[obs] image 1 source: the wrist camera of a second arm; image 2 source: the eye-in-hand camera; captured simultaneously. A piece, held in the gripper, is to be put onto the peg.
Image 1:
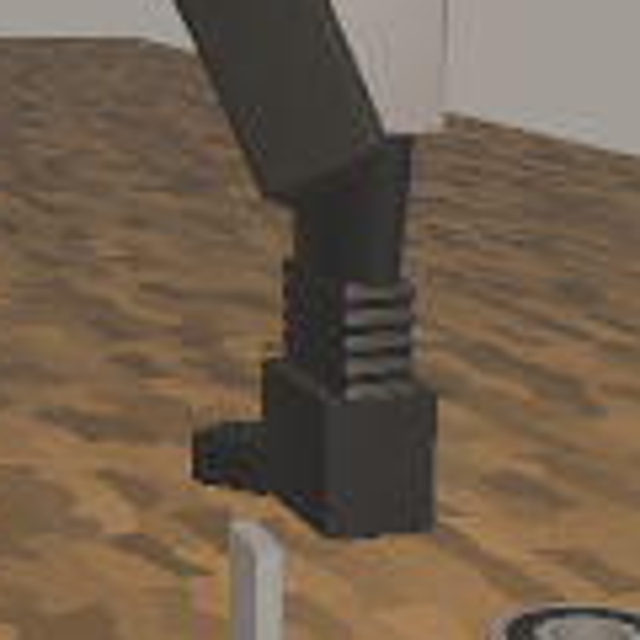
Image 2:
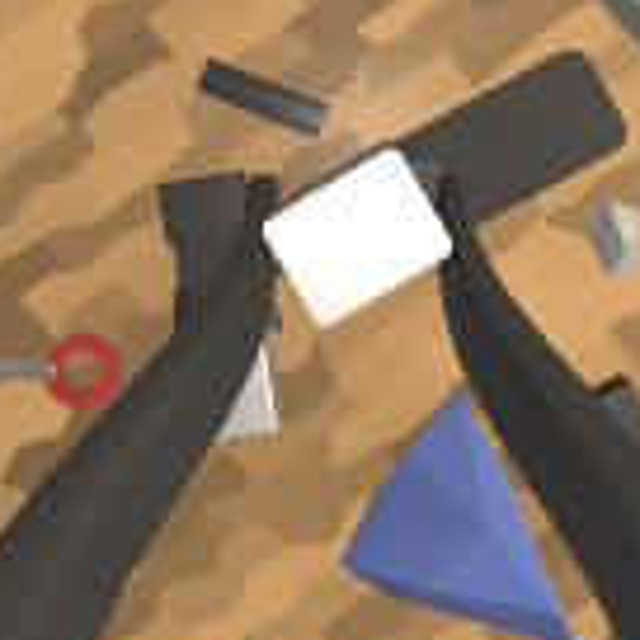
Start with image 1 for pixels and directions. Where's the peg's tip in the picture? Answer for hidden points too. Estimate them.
x=255, y=535
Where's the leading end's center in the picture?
x=347, y=510
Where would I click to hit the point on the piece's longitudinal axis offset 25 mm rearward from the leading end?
x=346, y=287
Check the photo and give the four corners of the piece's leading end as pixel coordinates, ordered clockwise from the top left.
x=261, y=490, x=365, y=479, x=437, y=531, x=326, y=544
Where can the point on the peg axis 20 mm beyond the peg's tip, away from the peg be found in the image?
x=255, y=354
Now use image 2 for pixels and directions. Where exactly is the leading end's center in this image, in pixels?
x=357, y=195
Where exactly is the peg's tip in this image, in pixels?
x=401, y=241
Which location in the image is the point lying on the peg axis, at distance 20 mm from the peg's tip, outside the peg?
x=405, y=253
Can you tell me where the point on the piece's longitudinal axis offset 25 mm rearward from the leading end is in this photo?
x=357, y=207
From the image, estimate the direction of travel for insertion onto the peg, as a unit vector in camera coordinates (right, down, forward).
[0.01, 0.03, 1.00]
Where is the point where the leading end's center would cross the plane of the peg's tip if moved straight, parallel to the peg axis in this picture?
x=357, y=195
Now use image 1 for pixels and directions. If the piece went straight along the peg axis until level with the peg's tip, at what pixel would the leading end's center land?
x=346, y=519
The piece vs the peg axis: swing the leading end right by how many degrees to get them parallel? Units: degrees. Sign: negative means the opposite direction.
-1
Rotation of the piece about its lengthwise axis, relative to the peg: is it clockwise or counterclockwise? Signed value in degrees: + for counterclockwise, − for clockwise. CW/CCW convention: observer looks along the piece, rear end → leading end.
2
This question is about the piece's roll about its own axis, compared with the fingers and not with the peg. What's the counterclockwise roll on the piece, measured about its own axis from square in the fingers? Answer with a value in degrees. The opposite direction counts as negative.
31
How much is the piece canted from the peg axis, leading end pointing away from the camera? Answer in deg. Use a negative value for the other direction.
1
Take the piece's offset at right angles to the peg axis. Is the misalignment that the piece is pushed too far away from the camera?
Yes
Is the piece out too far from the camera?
Yes
